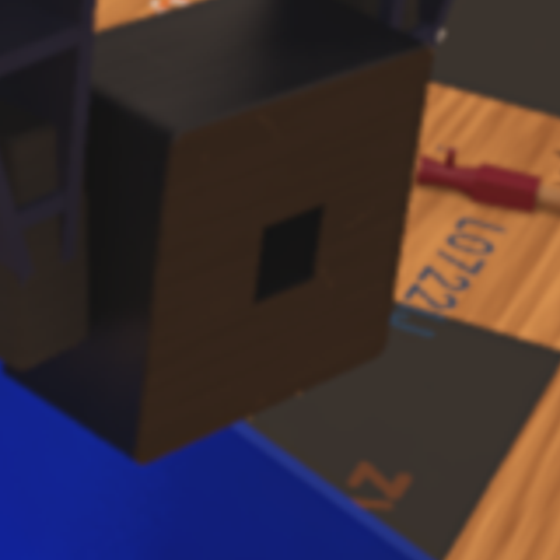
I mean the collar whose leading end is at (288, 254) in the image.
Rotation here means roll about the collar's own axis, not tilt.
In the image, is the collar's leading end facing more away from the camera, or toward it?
Toward
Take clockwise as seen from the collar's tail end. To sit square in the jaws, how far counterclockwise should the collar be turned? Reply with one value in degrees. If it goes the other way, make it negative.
-4
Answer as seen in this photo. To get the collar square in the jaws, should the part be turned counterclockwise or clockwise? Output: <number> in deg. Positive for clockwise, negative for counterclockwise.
-4
